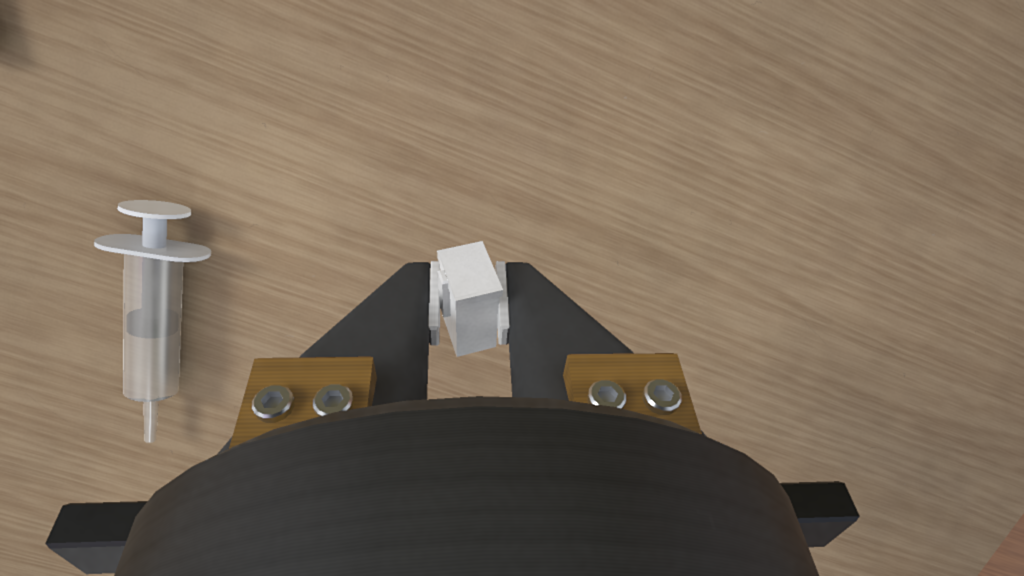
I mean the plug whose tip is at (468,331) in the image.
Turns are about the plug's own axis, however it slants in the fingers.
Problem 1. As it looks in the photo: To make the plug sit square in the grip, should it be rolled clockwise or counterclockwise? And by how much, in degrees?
Clockwise, 16°
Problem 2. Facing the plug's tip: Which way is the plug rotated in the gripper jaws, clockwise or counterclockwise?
Clockwise
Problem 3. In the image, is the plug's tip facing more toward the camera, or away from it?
Away
